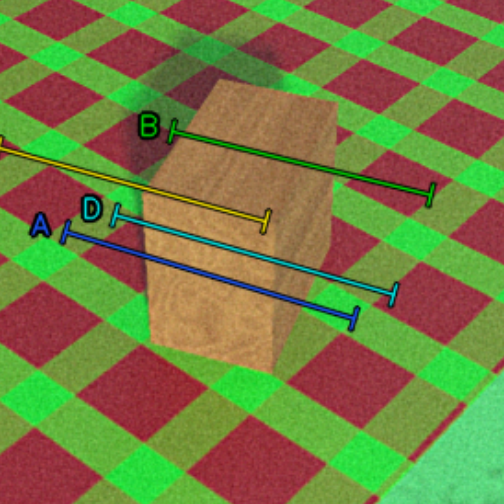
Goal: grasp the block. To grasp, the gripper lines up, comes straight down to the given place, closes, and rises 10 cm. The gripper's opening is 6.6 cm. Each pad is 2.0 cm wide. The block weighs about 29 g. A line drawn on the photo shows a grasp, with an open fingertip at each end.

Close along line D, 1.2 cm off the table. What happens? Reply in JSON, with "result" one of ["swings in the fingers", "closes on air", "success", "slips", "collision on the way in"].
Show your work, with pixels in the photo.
Open fingertips: (115, 215) and (393, 294)
Way in: clear.
The fingers overlap it by 2.9 cm from their tips.
Width at the pads: 2.7 cm
Once gripped, the pads press on it head-on.
Weight: about 29 g
Center of mass: (244, 222), 0.0 cm horizontally from the middle of where it's gripped
The pads can hold that.
Answer: {"result": "success"}
